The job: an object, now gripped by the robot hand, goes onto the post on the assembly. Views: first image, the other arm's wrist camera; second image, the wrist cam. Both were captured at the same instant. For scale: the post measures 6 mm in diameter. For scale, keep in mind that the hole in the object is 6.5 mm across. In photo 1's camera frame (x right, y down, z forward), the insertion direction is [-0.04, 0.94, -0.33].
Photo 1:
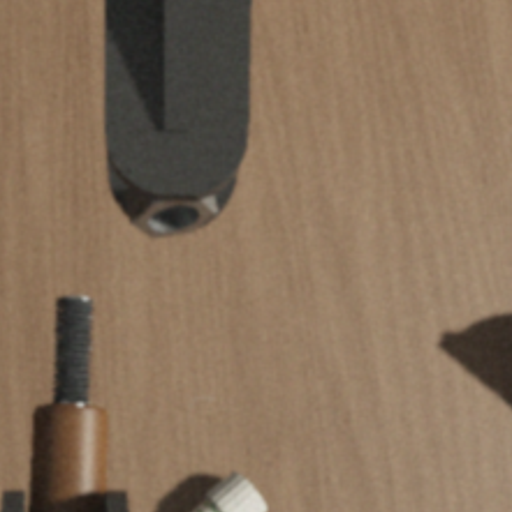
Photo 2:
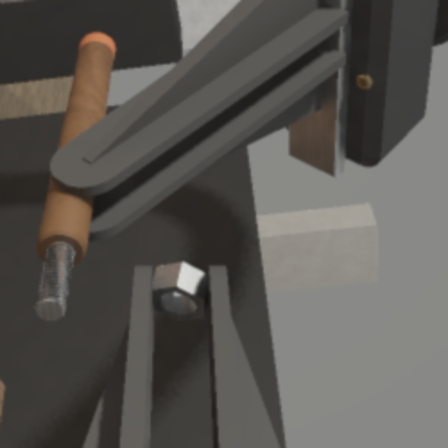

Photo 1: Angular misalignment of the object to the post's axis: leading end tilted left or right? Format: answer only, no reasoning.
Right
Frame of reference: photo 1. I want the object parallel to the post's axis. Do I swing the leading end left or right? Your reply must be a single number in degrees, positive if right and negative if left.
-10
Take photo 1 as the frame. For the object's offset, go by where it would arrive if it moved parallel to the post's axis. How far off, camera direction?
26.2 mm too close to the camera.
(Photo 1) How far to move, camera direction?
26.2 mm away from the camera.
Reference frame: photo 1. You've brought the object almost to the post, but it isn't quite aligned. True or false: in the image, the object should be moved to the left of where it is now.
True
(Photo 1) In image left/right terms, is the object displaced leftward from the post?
No
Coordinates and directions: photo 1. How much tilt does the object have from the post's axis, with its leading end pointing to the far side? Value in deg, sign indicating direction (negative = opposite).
-13
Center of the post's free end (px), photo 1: (74, 299)
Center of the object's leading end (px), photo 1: (174, 218)
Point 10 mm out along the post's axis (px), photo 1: (77, 234)
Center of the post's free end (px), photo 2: (49, 311)
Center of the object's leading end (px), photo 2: (183, 278)
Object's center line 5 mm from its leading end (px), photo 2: (177, 303)
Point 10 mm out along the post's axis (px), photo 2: (42, 354)
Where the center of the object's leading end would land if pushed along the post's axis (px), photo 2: (183, 259)
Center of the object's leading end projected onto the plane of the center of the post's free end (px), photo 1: (174, 256)
